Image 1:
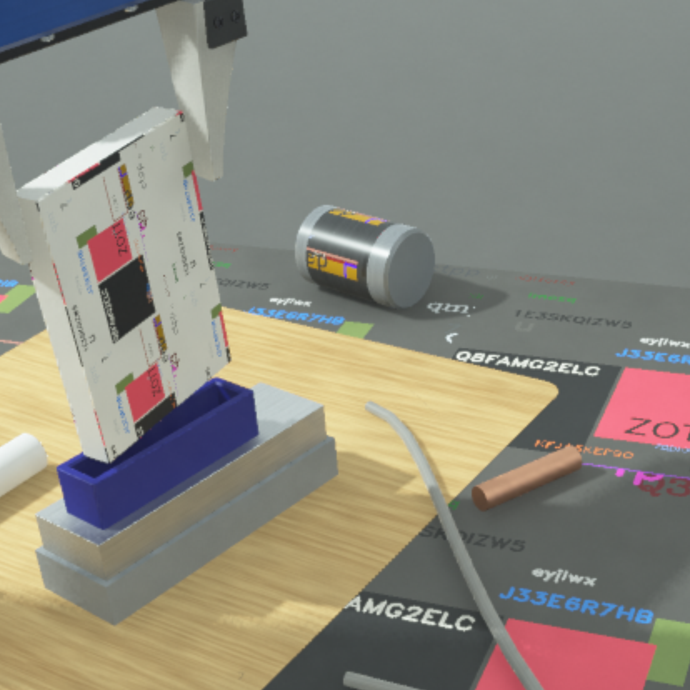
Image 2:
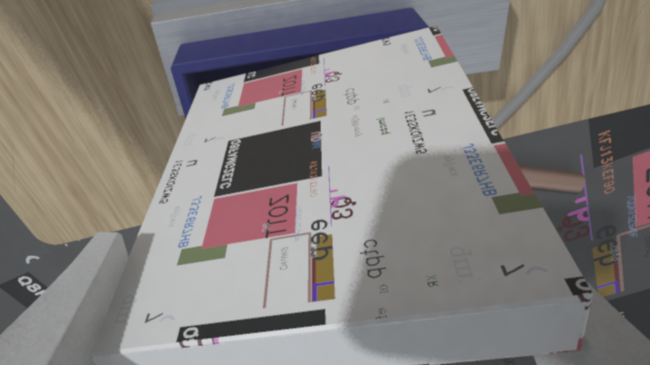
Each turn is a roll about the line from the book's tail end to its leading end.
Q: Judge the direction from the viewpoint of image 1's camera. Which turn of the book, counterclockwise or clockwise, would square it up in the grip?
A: Clockwise
